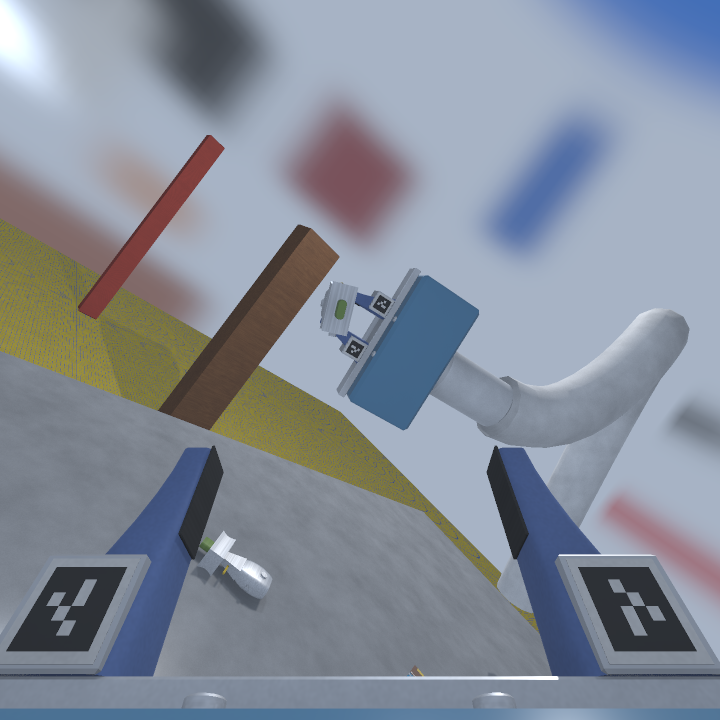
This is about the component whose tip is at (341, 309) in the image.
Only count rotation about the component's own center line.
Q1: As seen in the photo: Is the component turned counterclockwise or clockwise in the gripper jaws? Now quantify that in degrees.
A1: 17.7 degrees counterclockwise
